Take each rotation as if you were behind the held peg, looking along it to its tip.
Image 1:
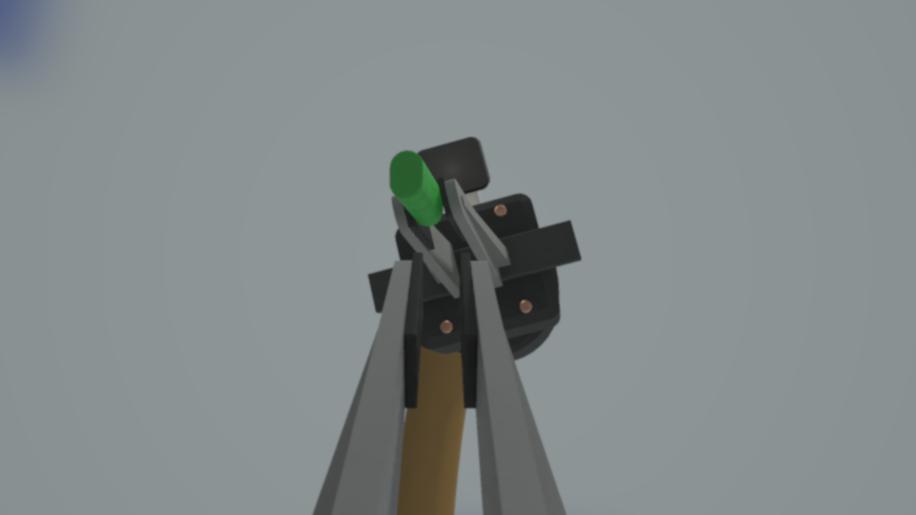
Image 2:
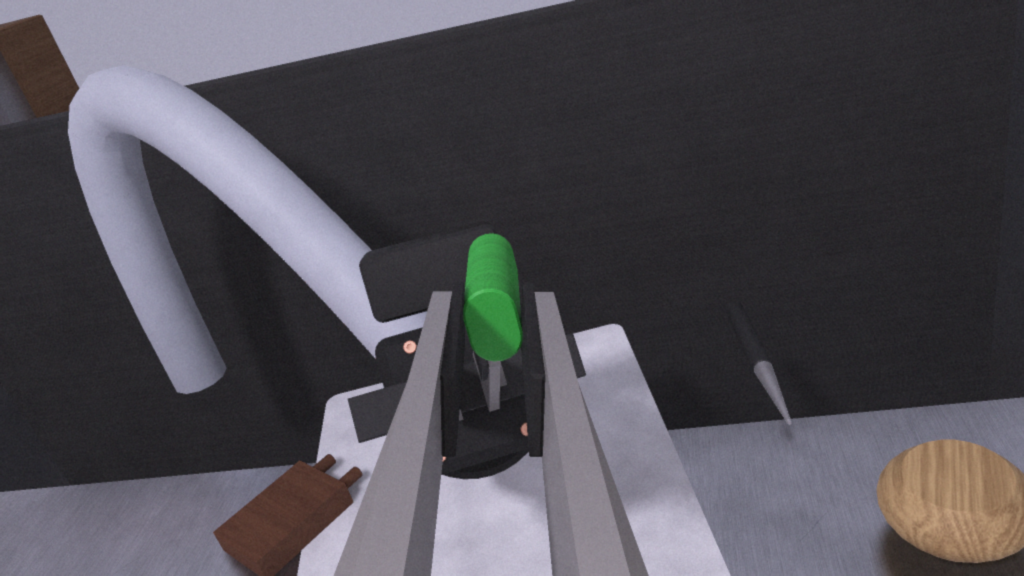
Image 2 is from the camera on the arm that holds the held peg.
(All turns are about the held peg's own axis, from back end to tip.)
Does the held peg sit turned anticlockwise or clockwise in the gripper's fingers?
anticlockwise
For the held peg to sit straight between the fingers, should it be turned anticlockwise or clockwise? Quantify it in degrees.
clockwise, 14 deg
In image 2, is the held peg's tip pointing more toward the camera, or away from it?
away
